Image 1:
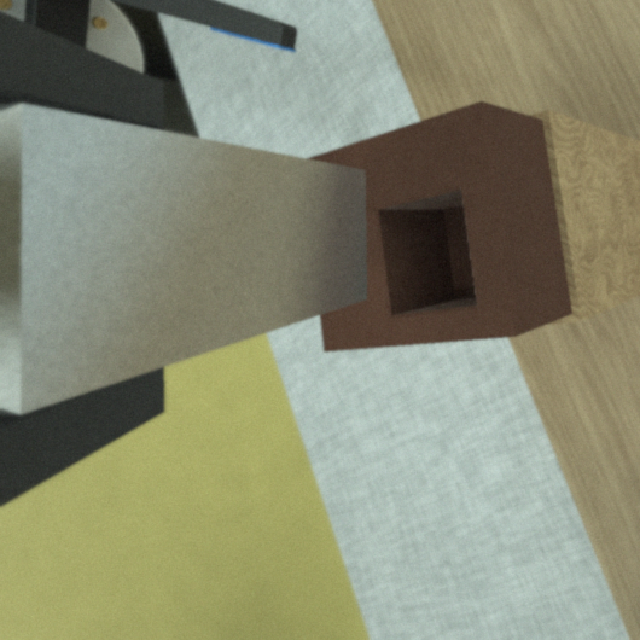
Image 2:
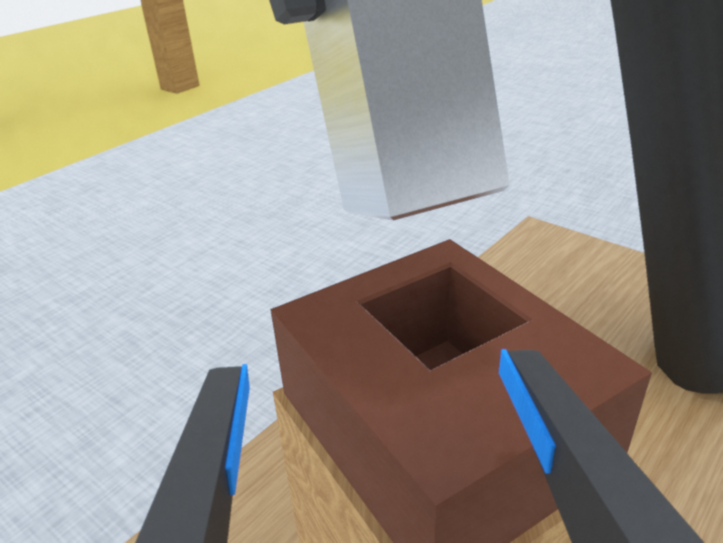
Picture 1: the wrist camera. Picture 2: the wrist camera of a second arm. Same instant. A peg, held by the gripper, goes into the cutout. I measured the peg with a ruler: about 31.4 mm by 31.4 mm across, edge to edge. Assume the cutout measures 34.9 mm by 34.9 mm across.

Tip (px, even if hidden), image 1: (306, 235)
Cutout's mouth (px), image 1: (422, 255)
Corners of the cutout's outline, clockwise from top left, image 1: (375, 209), (458, 189), (474, 305), (389, 315)
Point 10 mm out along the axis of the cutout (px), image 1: (398, 257)
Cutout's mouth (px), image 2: (441, 310)
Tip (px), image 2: (422, 203)
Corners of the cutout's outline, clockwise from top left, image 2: (360, 301), (450, 264), (528, 319), (430, 367)
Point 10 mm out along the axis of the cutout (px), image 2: (442, 282)
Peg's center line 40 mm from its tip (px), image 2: (391, 38)
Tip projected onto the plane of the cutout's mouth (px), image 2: (420, 321)
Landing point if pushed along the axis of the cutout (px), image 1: (418, 230)
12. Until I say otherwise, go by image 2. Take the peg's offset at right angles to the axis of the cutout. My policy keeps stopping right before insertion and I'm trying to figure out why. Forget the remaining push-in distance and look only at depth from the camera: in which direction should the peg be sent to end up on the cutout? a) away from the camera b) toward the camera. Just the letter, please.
a
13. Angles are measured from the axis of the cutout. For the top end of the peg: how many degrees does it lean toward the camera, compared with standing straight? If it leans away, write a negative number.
-20°
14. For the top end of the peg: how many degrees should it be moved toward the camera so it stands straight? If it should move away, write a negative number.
+20°
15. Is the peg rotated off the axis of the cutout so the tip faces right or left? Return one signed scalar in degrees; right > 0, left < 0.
11
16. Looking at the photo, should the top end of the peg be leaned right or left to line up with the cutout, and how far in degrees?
Right, 11°
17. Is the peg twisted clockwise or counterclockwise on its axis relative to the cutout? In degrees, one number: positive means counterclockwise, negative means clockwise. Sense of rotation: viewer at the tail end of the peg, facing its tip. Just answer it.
-8
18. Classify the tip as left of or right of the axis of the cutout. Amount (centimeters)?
Left, 0.59 cm
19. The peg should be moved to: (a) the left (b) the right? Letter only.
b
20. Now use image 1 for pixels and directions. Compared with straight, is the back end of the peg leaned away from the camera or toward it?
Toward the camera
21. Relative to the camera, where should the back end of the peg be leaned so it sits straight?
Away from the camera
